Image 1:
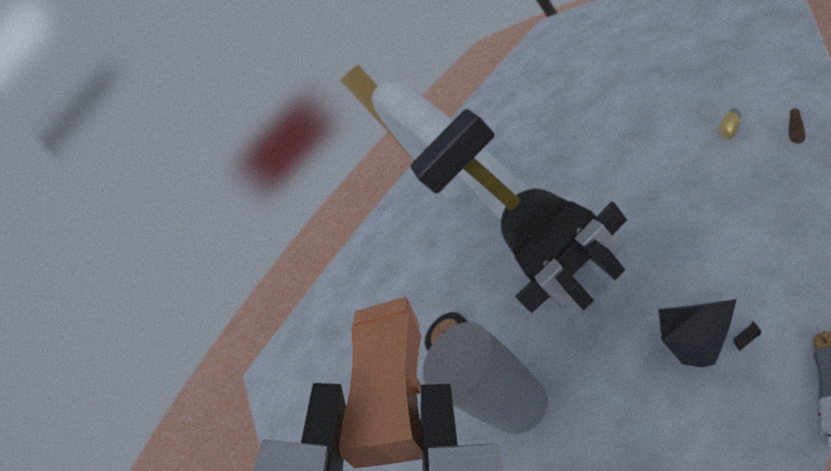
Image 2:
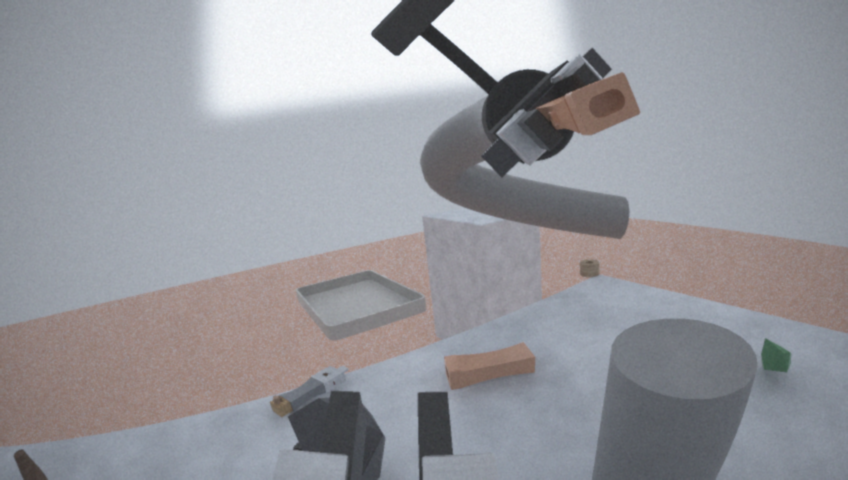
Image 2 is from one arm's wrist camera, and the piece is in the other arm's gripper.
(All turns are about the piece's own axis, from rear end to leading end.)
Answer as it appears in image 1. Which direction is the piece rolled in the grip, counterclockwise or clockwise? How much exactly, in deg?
19.9° counterclockwise

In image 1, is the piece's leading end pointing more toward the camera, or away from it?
Away
